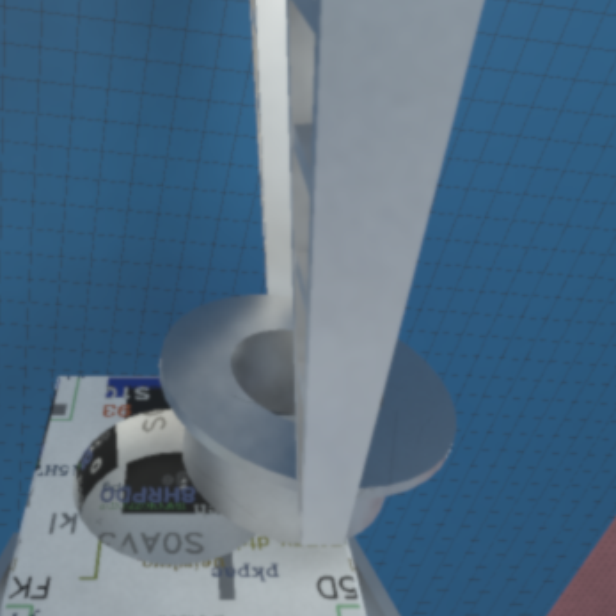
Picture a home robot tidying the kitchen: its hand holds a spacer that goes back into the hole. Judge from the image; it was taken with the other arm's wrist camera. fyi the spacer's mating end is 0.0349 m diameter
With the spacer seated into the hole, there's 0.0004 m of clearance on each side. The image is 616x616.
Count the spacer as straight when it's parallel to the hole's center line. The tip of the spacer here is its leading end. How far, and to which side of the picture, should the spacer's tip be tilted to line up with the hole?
8.6° to the right
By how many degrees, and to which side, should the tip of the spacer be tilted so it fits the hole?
8.6° to the right
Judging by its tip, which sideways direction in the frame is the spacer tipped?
Left
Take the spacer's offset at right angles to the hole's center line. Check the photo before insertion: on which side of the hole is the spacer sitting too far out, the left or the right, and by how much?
The right, 18.3 mm
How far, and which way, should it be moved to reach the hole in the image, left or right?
18.3 mm left
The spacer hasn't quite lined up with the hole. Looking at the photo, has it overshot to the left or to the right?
It has overshot to the right.
